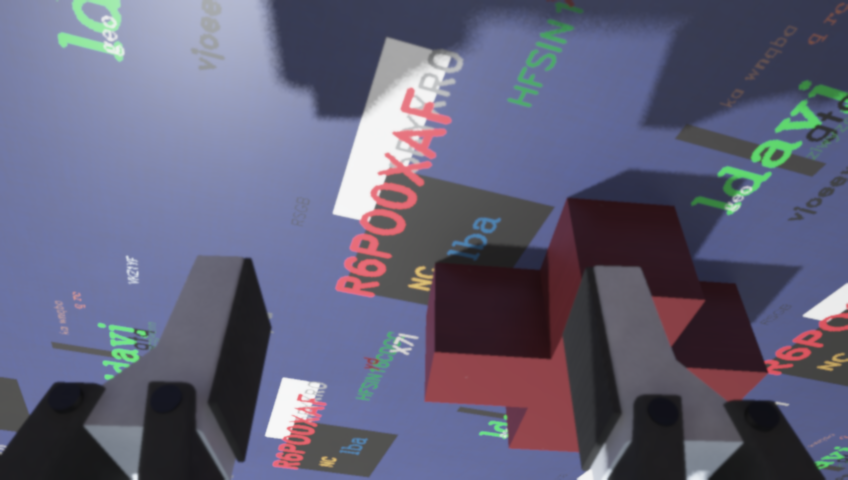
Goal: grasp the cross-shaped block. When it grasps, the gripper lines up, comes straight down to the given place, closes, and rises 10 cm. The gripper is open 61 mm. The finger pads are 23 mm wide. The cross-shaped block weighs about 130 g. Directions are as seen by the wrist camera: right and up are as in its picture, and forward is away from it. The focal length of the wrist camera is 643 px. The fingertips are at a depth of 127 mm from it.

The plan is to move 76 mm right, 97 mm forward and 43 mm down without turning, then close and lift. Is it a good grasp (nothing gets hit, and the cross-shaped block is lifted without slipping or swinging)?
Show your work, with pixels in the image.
Open fingertips: (551, 394) and (726, 399)
Their height above the table: 15 mm
Way in: a finger hits the cross-shaped block at (562, 421).
Answer: No

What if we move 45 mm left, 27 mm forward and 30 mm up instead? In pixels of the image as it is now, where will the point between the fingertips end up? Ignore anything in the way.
(232, 161)

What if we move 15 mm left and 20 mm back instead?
(324, 309)

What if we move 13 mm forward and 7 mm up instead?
(418, 259)
